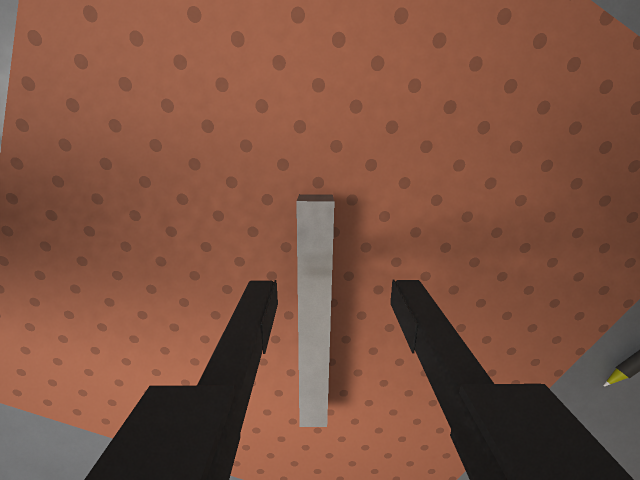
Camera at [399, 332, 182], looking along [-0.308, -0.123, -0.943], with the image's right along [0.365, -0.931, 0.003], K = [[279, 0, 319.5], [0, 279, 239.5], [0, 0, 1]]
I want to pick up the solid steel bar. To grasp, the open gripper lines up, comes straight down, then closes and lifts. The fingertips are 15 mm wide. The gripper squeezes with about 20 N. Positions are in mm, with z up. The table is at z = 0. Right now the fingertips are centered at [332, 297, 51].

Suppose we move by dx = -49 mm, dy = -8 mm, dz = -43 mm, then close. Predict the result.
It's held firmly, and lifts cleanly.

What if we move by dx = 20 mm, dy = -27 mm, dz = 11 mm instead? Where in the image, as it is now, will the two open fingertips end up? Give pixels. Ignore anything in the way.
[339, 287] and [463, 286]

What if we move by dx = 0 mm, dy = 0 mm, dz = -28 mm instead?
[283, 269] and [380, 269]

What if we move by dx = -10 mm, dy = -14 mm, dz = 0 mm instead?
[295, 315] and [406, 314]
